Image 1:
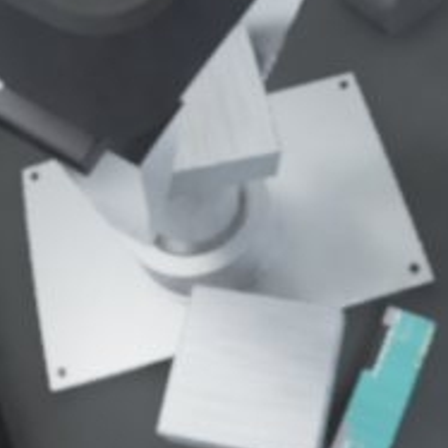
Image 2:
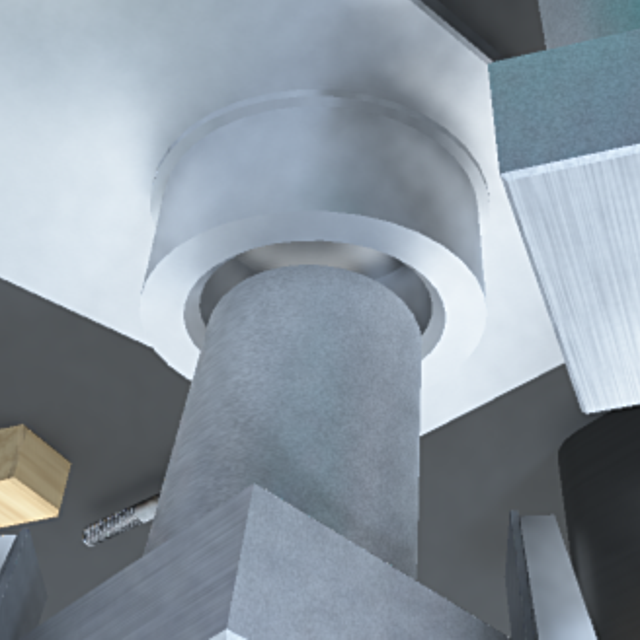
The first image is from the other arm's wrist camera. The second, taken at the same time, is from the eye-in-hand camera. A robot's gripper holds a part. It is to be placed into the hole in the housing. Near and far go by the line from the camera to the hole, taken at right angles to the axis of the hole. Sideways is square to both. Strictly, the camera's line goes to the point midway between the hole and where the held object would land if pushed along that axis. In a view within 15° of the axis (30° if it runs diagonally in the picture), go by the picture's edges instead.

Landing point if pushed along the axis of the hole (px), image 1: [192, 203]
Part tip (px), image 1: [190, 198]
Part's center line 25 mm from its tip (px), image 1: [188, 161]
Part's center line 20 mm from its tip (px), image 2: [298, 457]
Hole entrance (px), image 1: [192, 203]
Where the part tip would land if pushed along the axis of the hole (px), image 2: [316, 322]
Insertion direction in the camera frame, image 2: [-0.06, -0.69, 0.72]
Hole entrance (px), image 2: [316, 322]

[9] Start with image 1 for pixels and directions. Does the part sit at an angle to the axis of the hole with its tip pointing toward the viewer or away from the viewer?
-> Away

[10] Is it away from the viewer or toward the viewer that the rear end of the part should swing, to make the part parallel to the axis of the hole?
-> Away
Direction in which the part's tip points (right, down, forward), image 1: [-0.17, 0.29, 0.94]

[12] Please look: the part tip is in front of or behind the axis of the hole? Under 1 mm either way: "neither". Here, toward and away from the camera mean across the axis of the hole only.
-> neither
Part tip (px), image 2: [315, 345]

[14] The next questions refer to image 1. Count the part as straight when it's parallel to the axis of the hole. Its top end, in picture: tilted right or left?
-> right
